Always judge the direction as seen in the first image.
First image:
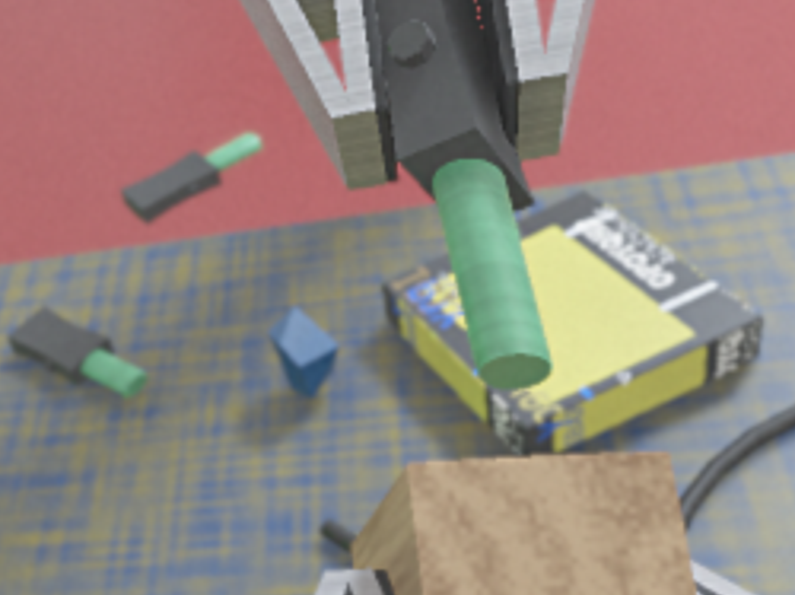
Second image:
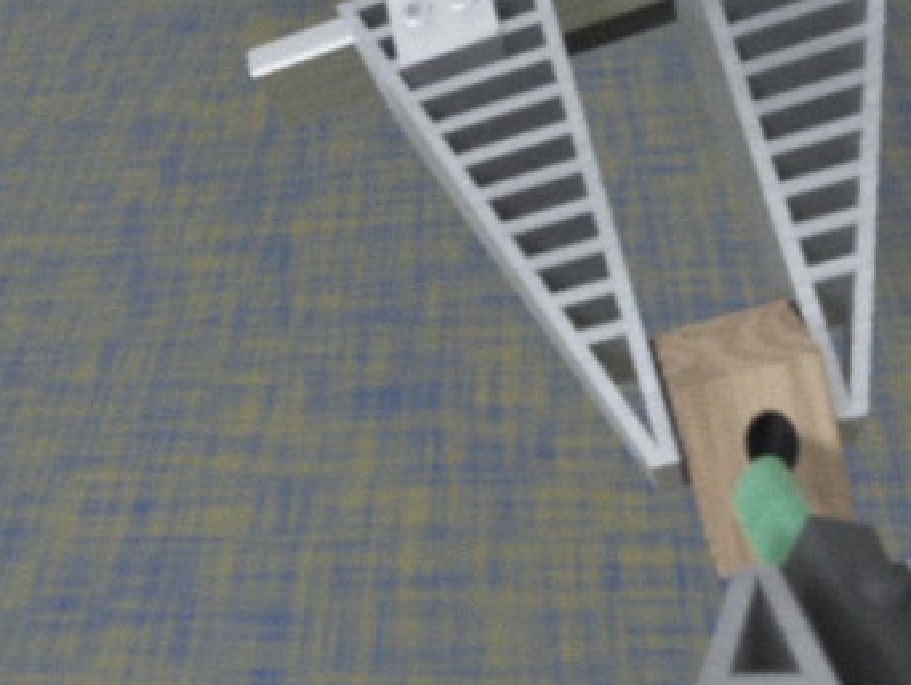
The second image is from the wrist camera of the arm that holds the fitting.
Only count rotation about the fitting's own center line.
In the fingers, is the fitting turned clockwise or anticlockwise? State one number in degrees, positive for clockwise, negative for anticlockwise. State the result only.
-18
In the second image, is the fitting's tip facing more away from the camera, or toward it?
Away
